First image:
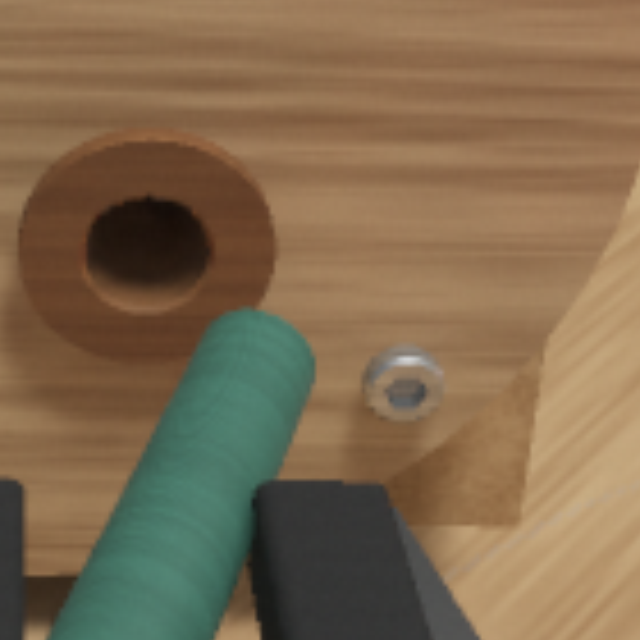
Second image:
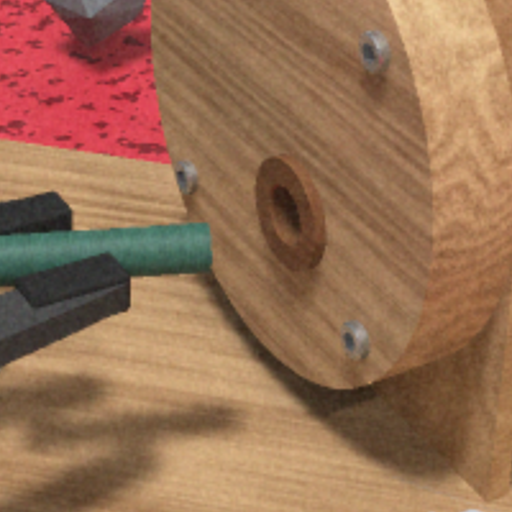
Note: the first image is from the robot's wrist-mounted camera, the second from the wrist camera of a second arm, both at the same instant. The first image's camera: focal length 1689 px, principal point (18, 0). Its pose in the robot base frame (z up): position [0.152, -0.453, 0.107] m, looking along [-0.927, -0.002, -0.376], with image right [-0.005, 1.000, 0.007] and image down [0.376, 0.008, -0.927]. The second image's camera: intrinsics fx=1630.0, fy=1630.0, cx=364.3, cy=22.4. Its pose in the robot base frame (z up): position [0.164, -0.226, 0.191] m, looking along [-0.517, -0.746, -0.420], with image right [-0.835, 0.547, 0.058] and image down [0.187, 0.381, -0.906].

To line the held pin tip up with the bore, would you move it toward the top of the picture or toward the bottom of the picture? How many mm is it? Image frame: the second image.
1.8 mm up
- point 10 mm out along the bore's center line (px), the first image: (155, 321)
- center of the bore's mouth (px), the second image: (284, 214)
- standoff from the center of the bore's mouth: 19.2 mm
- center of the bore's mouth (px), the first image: (147, 255)
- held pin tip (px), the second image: (208, 247)
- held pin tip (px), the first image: (257, 361)
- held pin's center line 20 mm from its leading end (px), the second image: (91, 255)

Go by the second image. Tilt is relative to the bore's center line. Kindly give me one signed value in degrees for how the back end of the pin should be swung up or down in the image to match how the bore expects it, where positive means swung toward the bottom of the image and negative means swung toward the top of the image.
+12.2°
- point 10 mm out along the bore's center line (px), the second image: (236, 228)

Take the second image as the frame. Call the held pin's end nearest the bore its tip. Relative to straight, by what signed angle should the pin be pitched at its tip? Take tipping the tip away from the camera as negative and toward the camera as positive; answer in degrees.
-17.3°

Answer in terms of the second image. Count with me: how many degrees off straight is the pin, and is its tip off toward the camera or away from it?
17.3 degrees, toward the camera.

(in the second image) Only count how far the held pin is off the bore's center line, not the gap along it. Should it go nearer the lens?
No
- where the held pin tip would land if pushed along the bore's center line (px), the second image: (303, 219)
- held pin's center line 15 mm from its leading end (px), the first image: (201, 485)
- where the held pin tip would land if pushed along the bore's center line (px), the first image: (228, 228)
